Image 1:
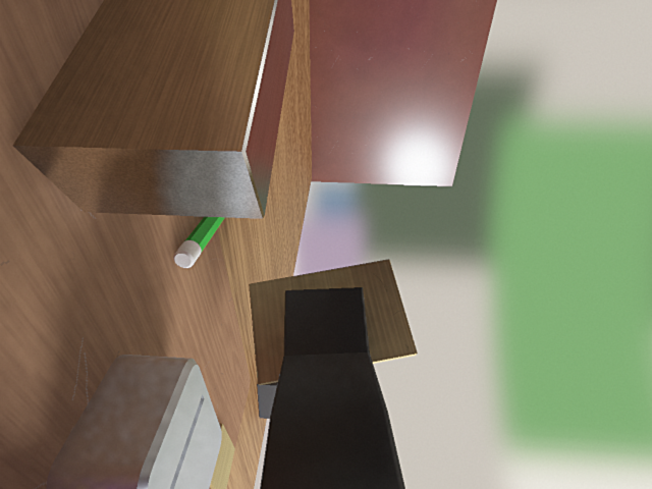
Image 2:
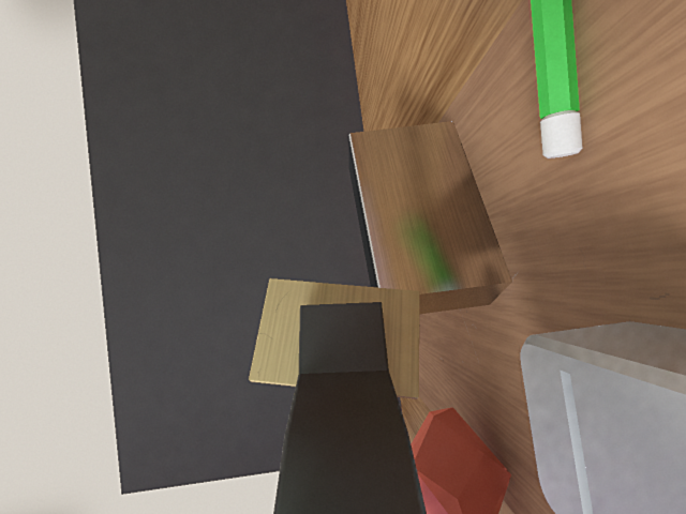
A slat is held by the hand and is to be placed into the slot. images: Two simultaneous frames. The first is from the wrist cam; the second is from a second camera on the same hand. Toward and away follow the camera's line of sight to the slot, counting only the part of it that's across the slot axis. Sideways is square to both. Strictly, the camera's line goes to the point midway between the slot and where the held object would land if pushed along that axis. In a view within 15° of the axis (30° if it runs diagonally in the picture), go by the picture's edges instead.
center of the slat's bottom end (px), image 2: [418, 342]
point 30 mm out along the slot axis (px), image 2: [435, 472]
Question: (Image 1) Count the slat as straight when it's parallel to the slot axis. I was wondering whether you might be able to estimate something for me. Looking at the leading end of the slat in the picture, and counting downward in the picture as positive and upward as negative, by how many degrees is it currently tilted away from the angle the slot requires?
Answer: +13°
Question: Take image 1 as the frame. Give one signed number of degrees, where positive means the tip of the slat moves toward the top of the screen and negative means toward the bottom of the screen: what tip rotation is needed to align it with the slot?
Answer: 13
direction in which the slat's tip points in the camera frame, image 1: [-0.98, 0.17, -0.05]
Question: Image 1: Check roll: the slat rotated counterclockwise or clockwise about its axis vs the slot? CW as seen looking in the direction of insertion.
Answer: counterclockwise
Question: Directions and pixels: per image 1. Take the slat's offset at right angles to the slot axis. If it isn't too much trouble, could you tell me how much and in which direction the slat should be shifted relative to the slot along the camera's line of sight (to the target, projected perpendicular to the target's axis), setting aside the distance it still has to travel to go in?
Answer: 20.5 mm away from the camera
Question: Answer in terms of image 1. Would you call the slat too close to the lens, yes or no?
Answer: Yes
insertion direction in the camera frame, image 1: [-1.00, -0.04, 0.05]
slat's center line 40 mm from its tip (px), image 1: [377, 309]
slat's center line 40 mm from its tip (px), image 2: [286, 329]
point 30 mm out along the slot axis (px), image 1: [276, 448]
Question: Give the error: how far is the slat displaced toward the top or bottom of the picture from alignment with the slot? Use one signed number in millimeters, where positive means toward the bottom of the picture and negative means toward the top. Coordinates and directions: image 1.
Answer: -34.3 mm
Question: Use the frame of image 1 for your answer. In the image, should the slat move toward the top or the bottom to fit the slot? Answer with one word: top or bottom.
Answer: bottom
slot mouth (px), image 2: [577, 451]
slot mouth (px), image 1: [187, 442]
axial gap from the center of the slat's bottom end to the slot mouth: 22.1 mm
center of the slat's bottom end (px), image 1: [253, 331]
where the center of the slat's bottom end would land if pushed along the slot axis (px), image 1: [185, 328]
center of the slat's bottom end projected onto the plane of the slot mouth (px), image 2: [491, 332]
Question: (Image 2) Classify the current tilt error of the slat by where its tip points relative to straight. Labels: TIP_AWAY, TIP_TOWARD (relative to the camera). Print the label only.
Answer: TIP_TOWARD
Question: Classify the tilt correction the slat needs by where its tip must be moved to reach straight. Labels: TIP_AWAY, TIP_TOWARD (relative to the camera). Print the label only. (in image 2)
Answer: TIP_AWAY
